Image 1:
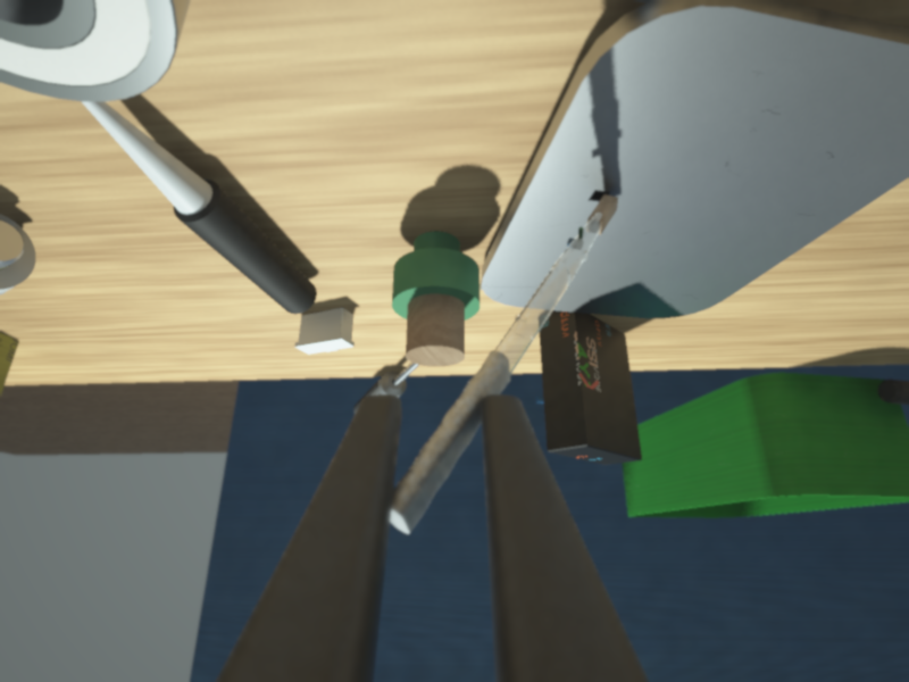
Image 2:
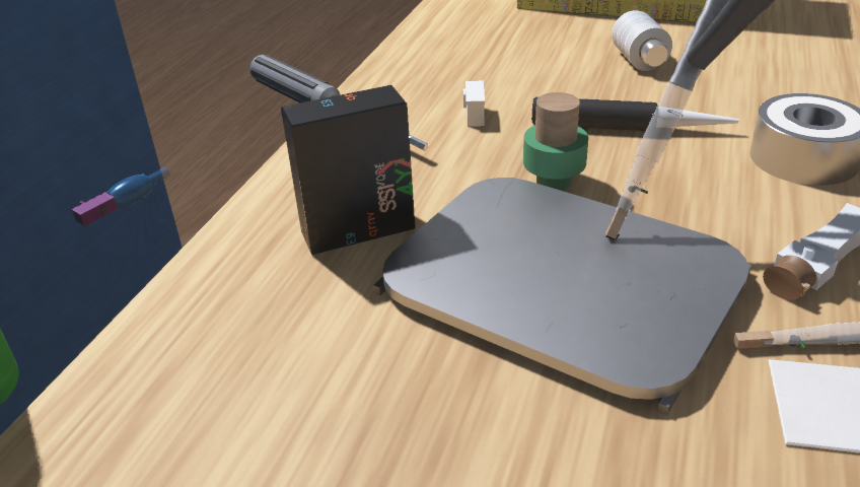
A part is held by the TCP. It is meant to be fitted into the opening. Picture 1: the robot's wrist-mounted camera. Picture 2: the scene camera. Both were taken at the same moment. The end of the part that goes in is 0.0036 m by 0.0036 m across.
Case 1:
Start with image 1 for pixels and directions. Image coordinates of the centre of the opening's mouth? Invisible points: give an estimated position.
(599, 196)

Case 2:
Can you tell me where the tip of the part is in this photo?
(610, 202)

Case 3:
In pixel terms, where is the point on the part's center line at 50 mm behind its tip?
(522, 333)

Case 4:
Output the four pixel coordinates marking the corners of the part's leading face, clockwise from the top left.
(604, 194), (618, 197), (617, 209), (603, 206)

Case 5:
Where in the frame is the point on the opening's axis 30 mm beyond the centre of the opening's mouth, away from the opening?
(612, 302)

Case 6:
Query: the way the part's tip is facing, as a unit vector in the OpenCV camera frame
[0.52, -0.67, 0.53]

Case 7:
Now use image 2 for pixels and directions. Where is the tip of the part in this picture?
(610, 236)

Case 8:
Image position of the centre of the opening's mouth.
(612, 235)

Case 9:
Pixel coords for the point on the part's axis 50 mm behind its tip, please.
(669, 111)

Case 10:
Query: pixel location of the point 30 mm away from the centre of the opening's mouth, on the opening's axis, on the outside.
(620, 166)

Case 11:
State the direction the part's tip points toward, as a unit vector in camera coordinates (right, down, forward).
[-0.38, 0.91, 0.18]

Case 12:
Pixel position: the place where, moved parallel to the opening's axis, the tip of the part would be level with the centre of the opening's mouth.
(610, 239)

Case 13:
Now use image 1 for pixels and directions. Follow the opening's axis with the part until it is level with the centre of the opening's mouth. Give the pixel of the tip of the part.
(610, 197)

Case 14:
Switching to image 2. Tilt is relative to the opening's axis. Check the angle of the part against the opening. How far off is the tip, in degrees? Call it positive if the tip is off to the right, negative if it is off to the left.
-19°

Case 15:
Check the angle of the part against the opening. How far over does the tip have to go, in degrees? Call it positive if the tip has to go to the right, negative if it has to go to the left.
+19°

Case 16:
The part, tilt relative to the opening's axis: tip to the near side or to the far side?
near side

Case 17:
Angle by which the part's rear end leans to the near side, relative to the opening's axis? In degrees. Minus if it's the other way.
-30

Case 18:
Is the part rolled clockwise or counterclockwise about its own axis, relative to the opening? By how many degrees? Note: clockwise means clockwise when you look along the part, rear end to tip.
counterclockwise, 24°

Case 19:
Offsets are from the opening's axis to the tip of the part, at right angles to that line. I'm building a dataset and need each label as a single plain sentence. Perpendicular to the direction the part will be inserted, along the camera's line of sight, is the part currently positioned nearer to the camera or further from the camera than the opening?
It is positioned nearer to the camera.

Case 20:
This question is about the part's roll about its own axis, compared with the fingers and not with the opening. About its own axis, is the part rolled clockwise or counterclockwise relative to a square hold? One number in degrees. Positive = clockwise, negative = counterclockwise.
-8

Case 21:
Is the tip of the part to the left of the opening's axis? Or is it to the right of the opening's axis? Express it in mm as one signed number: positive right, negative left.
-0.8

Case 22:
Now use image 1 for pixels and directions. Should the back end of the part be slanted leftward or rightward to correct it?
It should be slanted rightward.

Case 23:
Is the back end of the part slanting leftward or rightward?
It slants leftward.

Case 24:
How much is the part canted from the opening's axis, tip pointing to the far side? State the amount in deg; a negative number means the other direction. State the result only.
26

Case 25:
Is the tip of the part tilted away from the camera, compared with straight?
Yes
